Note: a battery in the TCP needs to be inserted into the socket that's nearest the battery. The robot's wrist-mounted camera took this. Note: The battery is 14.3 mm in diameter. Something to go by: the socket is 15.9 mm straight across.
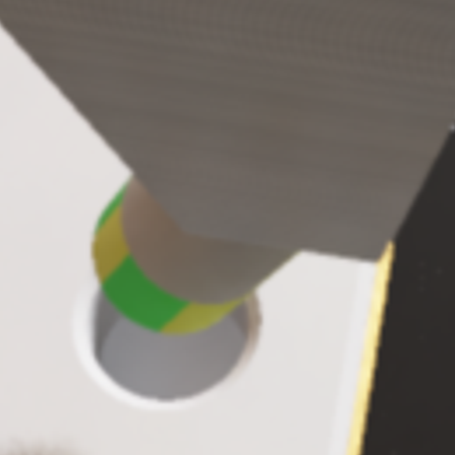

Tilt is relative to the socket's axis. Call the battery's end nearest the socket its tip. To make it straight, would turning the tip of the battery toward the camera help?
Yes
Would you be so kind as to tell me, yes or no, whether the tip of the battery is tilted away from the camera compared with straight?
Yes
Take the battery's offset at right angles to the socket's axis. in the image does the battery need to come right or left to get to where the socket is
left
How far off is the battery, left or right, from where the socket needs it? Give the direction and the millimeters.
1.0 mm right
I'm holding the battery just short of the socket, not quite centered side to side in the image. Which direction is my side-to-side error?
Rightward.
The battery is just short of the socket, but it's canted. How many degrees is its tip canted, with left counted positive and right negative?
+20°
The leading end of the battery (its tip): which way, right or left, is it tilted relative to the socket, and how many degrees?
Left, 20°
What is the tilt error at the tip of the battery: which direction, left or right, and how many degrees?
Left, 20°
